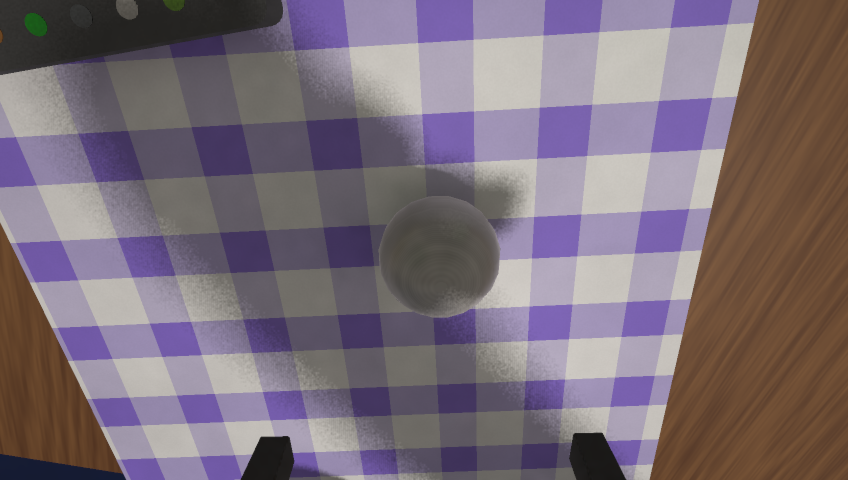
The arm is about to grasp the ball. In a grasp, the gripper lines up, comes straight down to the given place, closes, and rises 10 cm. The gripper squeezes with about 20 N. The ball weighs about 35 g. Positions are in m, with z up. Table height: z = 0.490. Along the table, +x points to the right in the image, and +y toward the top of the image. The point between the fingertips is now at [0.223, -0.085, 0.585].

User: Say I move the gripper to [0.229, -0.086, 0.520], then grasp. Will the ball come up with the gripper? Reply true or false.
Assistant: false

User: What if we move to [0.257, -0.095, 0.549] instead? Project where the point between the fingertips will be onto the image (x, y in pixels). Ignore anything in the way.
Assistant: [523, 386]

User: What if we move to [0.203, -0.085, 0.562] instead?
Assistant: [369, 390]
